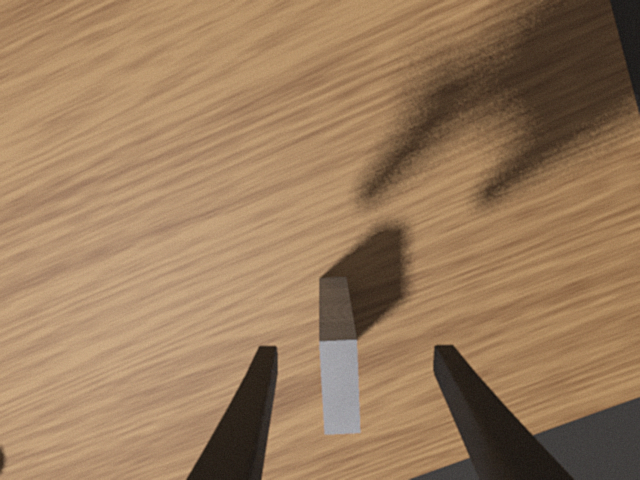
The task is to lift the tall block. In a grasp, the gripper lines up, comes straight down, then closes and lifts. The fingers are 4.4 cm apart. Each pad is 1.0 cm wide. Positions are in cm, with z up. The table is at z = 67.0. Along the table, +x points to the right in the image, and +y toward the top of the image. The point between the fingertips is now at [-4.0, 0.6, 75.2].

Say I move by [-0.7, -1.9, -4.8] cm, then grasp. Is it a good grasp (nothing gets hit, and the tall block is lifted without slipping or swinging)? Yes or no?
Yes

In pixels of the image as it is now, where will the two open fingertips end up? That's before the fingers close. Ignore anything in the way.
[270, 345] and [383, 345]

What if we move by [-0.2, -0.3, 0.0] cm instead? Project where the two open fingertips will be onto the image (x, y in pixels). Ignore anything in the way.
[269, 367] and [424, 366]

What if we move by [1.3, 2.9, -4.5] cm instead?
[322, 225] and [445, 224]

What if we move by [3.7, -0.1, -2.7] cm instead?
[393, 323] and [524, 322]
